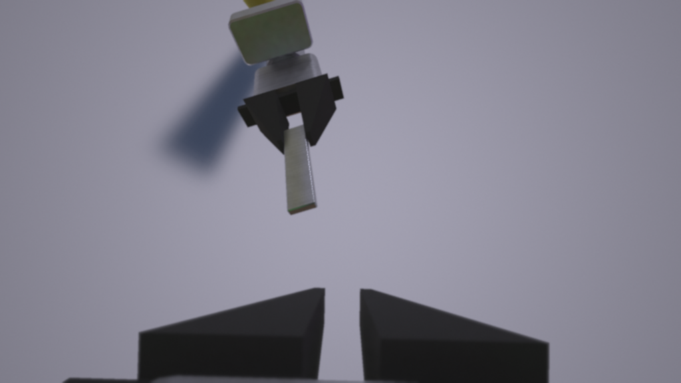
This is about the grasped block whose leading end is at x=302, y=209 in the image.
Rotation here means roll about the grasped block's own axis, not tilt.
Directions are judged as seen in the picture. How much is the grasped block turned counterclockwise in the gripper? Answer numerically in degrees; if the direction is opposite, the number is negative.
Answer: 2.3
